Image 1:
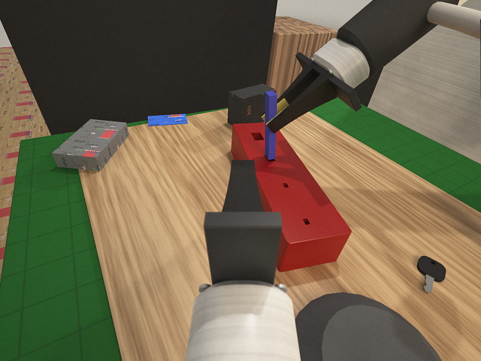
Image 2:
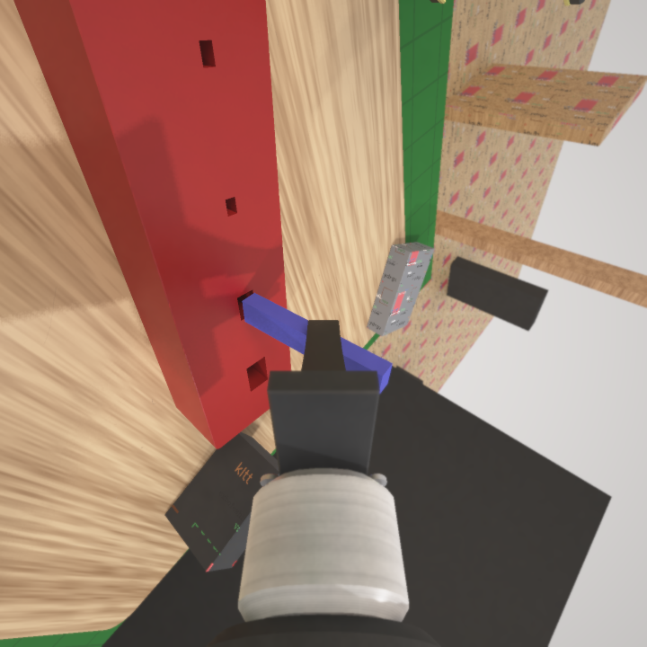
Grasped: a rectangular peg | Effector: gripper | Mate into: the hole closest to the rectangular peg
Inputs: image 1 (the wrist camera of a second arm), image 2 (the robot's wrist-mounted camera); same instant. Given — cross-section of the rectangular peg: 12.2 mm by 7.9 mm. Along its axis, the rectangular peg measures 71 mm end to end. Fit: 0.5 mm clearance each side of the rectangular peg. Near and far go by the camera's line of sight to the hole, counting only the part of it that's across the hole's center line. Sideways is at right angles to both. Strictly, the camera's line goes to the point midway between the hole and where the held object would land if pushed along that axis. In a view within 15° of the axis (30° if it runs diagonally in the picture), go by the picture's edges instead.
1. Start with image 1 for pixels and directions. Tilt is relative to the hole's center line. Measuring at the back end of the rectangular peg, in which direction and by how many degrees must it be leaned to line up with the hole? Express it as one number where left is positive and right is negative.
-8°
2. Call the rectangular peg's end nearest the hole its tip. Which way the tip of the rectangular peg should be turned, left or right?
It should be turned to the left.
